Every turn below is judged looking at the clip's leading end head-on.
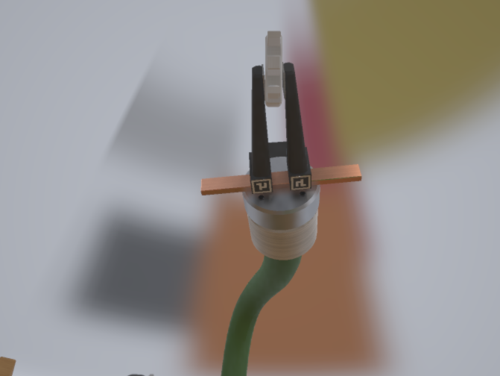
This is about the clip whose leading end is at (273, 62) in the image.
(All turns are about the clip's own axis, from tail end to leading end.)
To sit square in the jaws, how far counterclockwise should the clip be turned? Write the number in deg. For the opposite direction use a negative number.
6
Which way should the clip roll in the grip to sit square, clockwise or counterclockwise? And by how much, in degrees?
counterclockwise, 6°
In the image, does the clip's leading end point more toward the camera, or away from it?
toward
